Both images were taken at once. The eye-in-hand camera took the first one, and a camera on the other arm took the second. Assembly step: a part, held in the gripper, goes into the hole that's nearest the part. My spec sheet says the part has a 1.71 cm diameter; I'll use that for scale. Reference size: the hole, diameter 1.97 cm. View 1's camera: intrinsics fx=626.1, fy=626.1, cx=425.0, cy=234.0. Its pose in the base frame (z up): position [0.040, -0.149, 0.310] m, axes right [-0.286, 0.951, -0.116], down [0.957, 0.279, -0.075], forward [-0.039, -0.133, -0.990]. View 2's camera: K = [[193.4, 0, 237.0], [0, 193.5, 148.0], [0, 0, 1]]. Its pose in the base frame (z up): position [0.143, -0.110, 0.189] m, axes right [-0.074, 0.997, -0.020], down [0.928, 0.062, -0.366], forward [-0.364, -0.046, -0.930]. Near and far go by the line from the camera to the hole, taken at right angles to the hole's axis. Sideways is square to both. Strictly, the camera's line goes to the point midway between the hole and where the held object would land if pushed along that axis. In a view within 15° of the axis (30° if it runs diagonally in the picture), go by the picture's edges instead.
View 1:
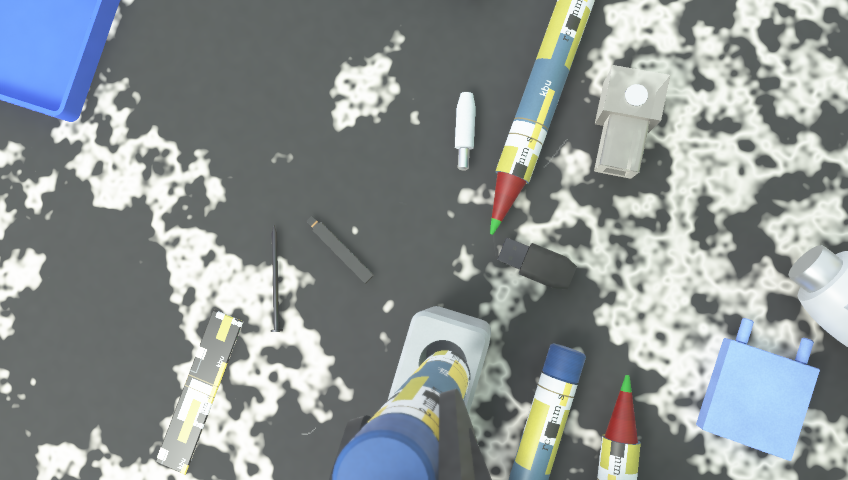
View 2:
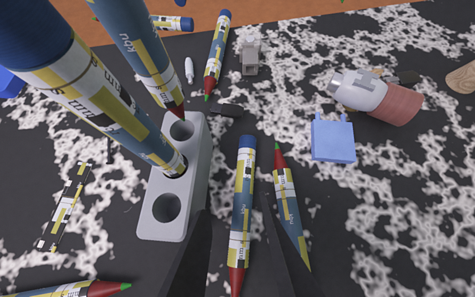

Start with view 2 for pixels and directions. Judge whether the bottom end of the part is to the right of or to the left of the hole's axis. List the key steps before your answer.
Leading end at [184, 120], hole at [182, 129]
Gap along the axis ≈ 10.2 mm
Pushed straight in, it lands at [187, 127]
Its miss has a component of 6.3 px to the right
Scale that way ≈ 1.3 px/mm
Offset = 6.3 / 1.3 = 4.8 mm
So: Right

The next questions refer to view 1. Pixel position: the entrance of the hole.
[442, 364]

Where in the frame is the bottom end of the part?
[452, 364]

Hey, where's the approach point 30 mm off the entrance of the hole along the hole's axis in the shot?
[435, 375]

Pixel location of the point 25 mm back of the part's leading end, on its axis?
[446, 373]

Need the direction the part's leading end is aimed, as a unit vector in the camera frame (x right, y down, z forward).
[0.12, 0.07, 0.99]

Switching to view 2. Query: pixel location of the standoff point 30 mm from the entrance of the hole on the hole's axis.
[168, 108]

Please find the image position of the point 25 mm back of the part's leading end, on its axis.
[172, 100]

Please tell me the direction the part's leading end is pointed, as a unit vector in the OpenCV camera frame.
[0.02, 0.36, 0.93]

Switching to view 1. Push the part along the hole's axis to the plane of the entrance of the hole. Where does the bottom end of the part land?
[454, 360]
